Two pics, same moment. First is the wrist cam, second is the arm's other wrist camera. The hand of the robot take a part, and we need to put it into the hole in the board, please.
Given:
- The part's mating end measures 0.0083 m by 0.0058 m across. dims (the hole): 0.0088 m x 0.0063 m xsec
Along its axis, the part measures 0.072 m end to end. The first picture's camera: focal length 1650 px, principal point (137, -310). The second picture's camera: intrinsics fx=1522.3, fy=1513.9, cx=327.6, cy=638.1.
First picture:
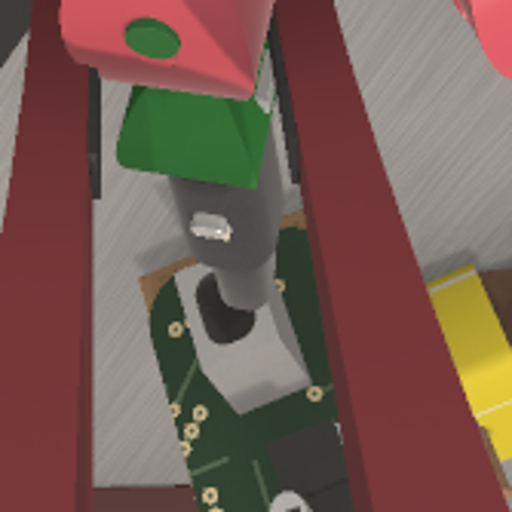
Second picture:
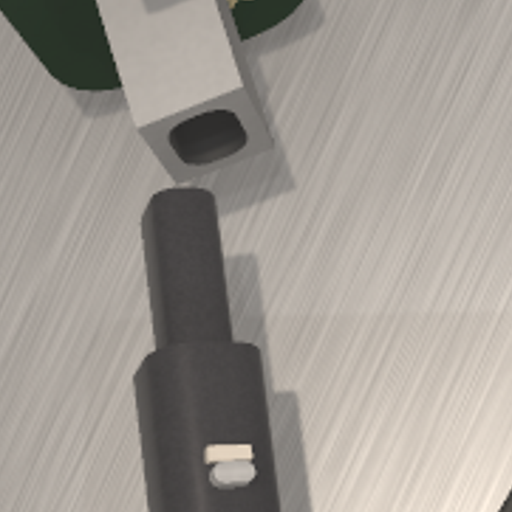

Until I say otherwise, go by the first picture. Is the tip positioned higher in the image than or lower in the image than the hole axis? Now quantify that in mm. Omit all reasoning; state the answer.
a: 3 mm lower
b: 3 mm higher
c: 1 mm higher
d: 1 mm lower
c
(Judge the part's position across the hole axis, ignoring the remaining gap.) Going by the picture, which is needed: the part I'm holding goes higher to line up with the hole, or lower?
lower
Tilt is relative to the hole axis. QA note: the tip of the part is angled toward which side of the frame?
Left
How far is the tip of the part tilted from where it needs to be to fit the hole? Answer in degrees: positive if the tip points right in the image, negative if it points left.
-10°
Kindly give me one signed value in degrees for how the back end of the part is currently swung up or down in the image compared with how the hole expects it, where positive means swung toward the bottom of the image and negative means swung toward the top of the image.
-3°
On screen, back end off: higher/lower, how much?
Higher, 3°
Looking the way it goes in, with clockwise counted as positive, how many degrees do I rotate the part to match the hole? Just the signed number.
-29
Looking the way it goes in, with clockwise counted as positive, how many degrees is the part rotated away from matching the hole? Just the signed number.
+29
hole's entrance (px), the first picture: (225, 305)
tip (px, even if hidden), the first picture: (248, 275)
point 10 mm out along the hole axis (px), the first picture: (200, 272)
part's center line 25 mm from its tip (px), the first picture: (223, 167)
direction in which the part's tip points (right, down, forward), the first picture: [0.15, 0.69, 0.70]
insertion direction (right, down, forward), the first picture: [0.32, 0.64, 0.70]
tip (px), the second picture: (177, 207)
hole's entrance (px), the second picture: (208, 138)
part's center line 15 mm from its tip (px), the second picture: (197, 373)
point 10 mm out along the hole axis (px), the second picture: (241, 242)
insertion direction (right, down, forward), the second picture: [-0.30, -0.94, 0.15]
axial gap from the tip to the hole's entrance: 5 mm
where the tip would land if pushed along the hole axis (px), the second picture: (161, 155)
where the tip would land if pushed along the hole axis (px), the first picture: (260, 292)
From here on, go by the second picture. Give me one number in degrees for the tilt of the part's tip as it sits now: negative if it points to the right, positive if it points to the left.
-10°
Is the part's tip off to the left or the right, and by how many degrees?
The right, 10°
